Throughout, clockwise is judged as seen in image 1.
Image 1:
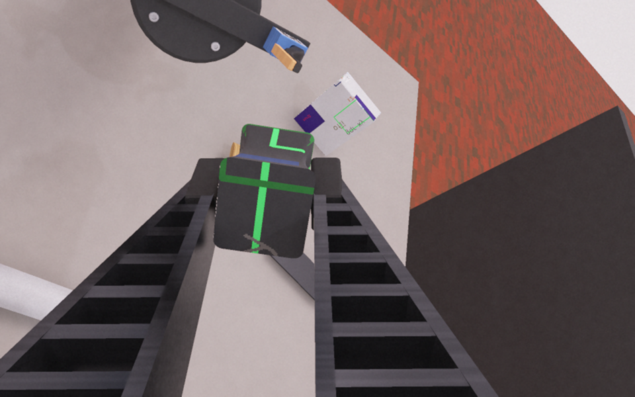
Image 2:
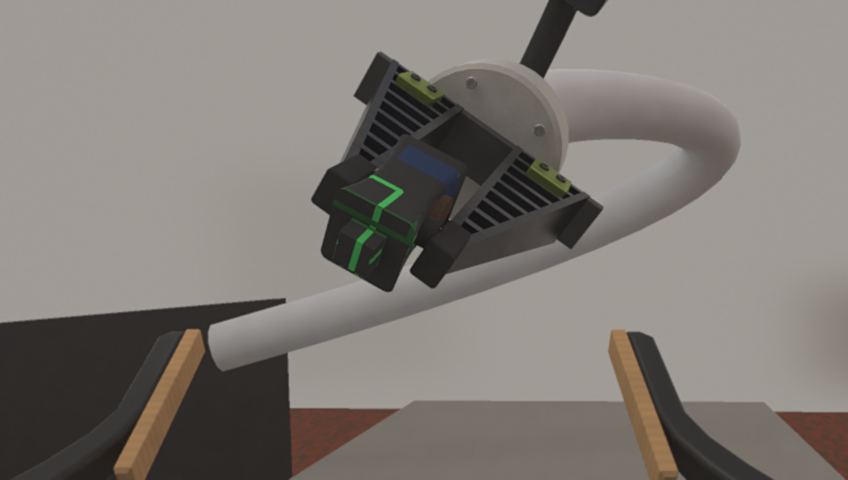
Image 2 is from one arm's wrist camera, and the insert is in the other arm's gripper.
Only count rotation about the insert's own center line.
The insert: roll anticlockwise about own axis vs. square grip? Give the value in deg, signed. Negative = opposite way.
-9
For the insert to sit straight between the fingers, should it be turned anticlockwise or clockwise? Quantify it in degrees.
anticlockwise, 9°
